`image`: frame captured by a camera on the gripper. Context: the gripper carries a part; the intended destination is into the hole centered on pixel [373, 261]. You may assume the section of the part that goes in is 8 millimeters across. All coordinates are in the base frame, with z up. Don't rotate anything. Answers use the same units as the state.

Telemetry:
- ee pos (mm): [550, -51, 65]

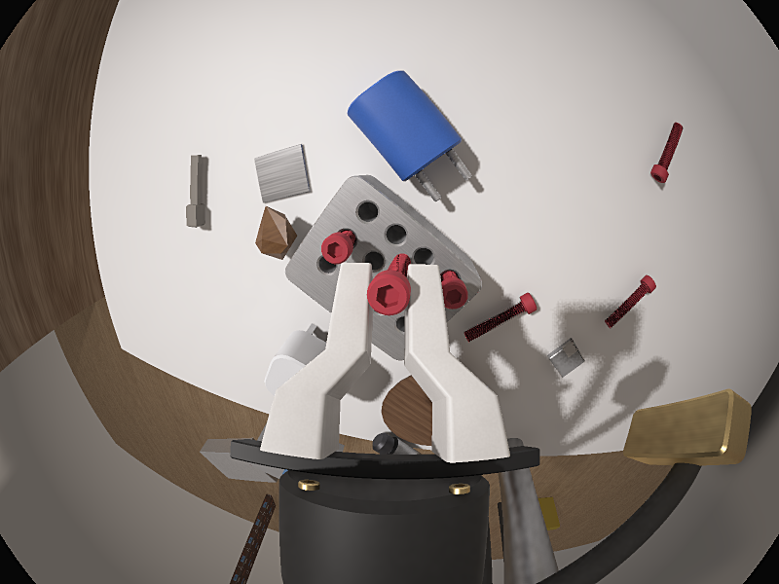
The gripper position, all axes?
[550, -51, 65]
